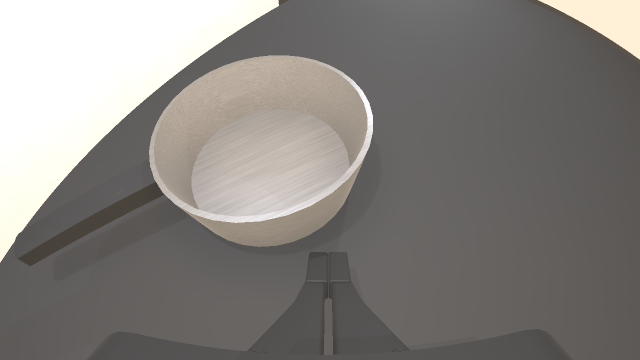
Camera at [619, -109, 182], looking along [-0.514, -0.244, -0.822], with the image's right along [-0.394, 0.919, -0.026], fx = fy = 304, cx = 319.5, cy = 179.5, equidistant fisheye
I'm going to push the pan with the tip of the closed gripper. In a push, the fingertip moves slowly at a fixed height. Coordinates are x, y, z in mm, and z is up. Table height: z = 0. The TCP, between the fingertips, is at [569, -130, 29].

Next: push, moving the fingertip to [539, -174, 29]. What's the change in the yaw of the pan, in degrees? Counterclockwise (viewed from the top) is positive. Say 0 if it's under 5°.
0
